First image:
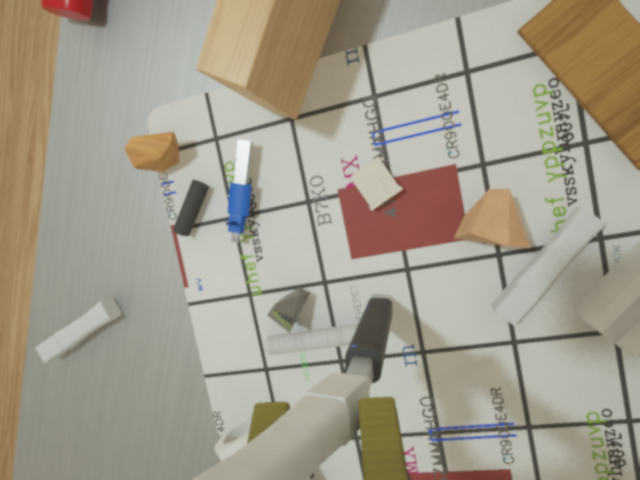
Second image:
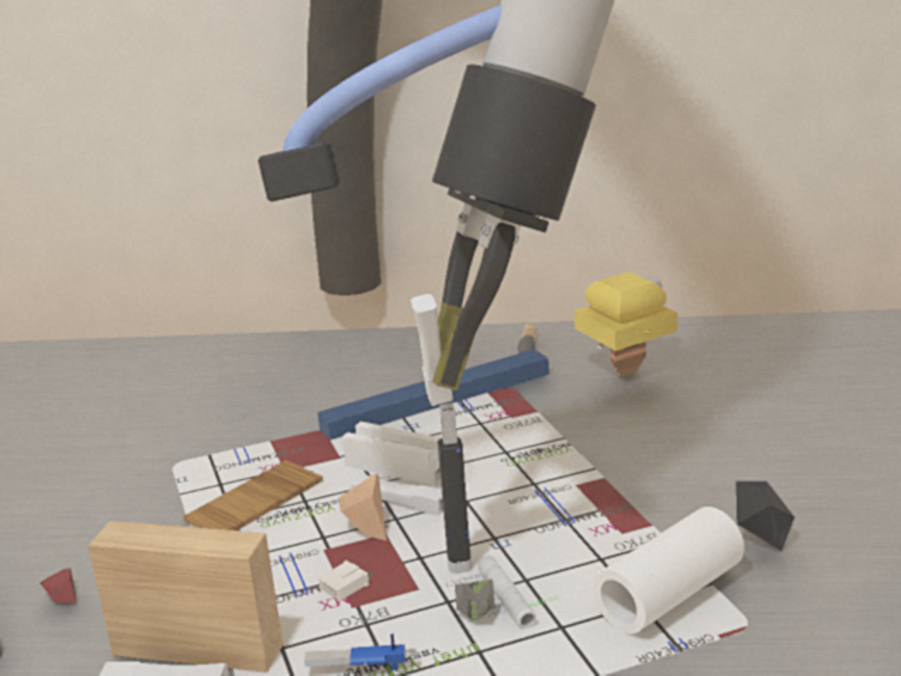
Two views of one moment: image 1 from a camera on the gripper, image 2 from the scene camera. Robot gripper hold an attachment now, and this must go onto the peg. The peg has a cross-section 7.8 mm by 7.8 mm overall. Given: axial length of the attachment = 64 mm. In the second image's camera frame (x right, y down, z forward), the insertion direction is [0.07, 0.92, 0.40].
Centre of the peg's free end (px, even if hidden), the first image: x=353, y=395
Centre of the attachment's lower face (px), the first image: x=350, y=394
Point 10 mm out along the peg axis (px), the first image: x=349, y=411
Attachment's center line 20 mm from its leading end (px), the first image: x=321, y=421
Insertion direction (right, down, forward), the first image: [0.23, -0.11, 0.97]
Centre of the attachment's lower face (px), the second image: x=440, y=396
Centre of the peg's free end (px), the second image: x=447, y=405
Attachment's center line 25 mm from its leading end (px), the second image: x=433, y=361
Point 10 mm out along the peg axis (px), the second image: x=445, y=389
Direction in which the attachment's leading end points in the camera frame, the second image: [0.13, 0.78, 0.61]
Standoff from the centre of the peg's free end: 6.3 mm
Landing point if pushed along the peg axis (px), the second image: x=440, y=406
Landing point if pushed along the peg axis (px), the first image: x=353, y=384
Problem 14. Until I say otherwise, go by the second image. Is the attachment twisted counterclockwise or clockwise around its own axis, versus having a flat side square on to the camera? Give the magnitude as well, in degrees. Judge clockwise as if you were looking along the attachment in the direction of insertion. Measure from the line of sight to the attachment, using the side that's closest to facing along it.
Hard to tell from this view: probably between 8° clockwise and 23° counterclockwise. I'd look again from closer, or from another side.
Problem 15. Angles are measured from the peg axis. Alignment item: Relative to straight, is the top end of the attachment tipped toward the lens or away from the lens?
The top end is tipped 14° toward the lens.
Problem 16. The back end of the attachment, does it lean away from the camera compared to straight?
No
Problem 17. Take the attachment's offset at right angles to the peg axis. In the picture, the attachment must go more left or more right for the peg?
More right
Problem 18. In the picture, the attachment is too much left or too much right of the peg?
Too much left
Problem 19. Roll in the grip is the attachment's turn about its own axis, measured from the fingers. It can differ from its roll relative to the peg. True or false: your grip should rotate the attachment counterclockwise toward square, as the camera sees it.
True
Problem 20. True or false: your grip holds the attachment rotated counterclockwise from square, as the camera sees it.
False
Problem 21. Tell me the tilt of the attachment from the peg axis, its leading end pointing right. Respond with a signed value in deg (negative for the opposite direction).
4
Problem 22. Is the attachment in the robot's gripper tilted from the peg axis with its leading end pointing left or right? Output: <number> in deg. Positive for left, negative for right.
-4
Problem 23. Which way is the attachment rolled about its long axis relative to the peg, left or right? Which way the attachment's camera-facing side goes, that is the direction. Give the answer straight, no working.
Right
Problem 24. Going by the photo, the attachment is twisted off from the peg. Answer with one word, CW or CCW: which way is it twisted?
CCW
